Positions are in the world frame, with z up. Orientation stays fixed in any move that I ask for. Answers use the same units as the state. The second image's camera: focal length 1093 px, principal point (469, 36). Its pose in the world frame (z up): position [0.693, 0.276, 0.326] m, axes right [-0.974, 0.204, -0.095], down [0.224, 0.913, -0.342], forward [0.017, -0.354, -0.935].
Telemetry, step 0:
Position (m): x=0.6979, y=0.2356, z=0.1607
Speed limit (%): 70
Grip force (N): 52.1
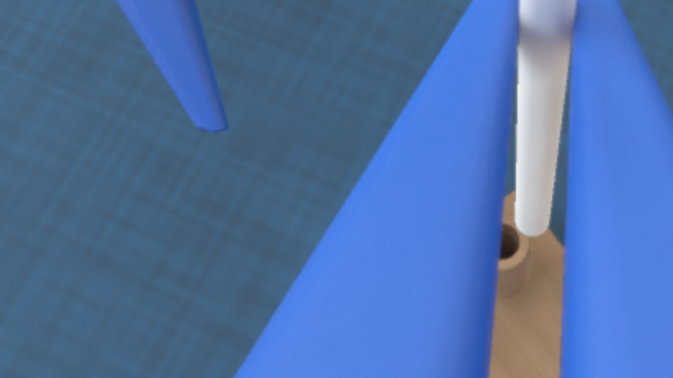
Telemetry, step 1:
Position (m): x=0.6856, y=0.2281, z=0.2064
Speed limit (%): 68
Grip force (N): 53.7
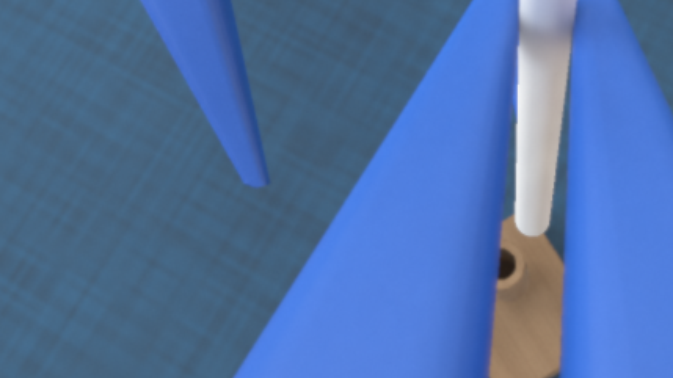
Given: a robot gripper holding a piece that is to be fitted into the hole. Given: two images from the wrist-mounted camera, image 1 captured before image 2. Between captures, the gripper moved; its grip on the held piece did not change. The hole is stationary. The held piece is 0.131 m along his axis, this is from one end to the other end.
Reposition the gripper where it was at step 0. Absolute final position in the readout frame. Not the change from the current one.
x=0.6979, y=0.2356, z=0.1607
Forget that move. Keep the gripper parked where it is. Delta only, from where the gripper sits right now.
x=0.0000, y=0.0000, z=0.0000
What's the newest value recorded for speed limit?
68%
